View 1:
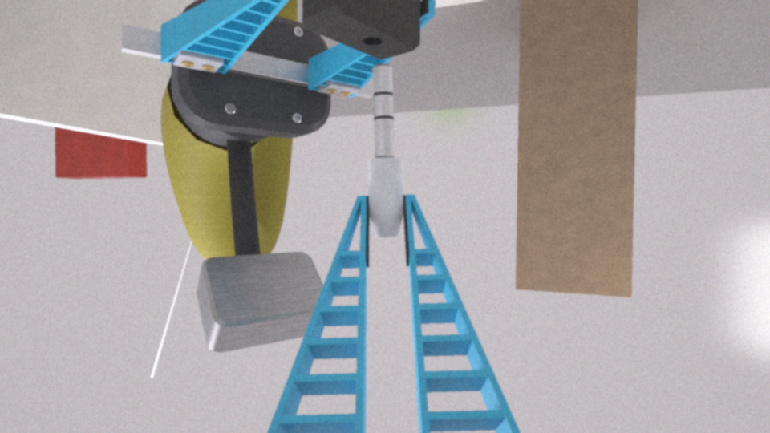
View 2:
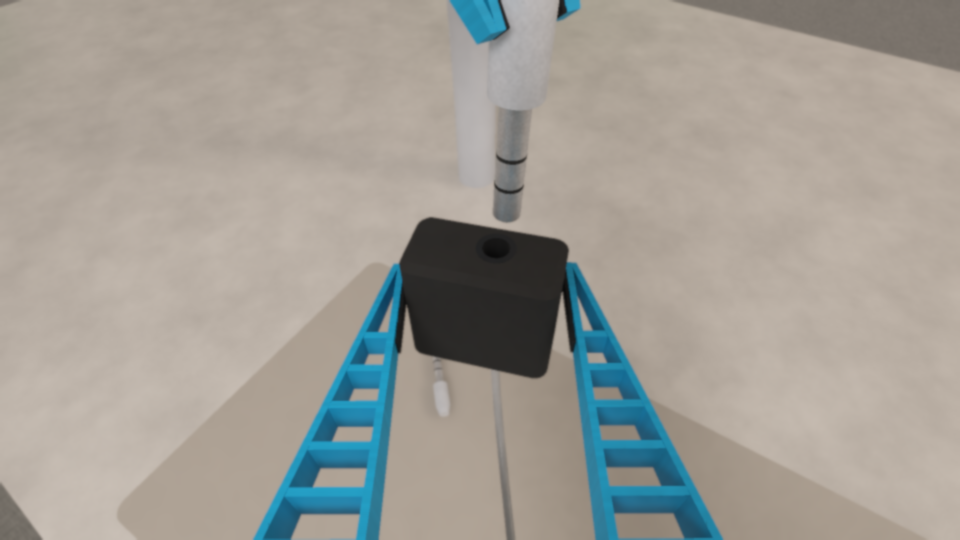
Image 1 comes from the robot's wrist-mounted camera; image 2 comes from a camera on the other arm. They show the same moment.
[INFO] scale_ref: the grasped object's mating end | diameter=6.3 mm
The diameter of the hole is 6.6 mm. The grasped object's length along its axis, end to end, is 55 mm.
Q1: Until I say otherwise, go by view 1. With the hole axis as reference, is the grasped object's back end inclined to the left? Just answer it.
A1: no
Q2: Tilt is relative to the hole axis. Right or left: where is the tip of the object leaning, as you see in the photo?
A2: left
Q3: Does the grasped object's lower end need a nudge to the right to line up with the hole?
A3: no
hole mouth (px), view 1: (372, 41)
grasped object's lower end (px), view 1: (382, 65)
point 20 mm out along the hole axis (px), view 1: (372, 103)
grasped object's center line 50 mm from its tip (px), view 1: (386, 221)
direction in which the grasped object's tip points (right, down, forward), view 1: [-0.03, -1.00, -0.03]
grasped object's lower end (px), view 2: (506, 216)
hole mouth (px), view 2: (496, 248)
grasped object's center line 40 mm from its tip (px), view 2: (521, 40)
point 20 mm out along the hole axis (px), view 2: (497, 181)
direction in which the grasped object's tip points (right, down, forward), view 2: [-0.03, 0.67, 0.74]
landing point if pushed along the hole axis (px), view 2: (505, 240)
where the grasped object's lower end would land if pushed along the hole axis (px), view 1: (382, 40)
